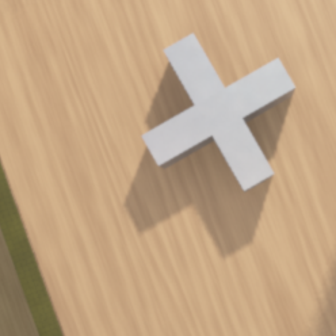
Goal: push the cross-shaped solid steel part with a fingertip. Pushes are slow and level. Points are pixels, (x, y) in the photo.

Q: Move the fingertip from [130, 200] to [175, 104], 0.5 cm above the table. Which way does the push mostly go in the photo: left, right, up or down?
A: up

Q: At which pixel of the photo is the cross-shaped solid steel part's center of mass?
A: [219, 115]

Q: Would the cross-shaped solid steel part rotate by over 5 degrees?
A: Yes
